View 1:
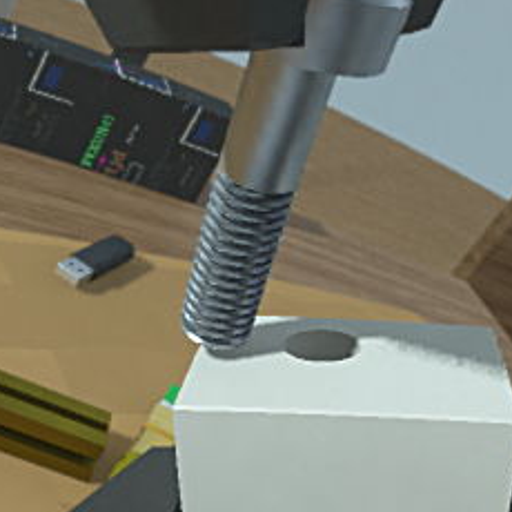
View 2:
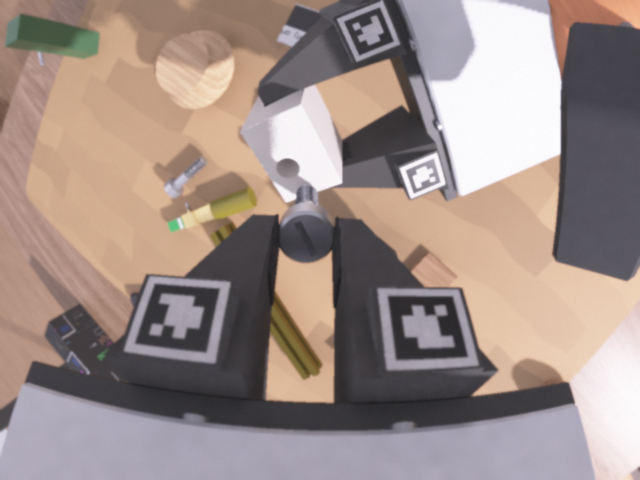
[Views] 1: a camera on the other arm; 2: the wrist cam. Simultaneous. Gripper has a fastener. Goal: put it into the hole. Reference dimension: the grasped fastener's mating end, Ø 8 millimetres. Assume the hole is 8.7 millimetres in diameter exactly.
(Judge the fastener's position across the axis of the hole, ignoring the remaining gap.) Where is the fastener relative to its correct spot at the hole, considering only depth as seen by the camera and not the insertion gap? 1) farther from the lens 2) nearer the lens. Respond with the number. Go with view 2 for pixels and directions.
1
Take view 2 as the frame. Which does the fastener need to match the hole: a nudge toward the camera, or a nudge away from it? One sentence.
It needs a nudge toward the camera.
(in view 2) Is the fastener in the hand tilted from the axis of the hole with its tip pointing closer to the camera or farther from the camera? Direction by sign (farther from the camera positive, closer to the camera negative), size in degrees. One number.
21
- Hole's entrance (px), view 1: [322, 345]
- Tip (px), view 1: [215, 327]
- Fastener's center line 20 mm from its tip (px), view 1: [262, 162]
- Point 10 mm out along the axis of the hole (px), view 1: [324, 258]
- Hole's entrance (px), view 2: [288, 168]
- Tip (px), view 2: [307, 194]
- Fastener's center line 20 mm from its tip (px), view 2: [306, 213]
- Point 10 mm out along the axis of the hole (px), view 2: [284, 184]
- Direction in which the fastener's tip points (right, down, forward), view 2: [-0.03, -0.41, 0.91]
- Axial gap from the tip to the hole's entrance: 2.7 mm
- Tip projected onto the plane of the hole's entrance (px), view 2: [307, 190]
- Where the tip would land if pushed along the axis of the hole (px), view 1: [216, 350]
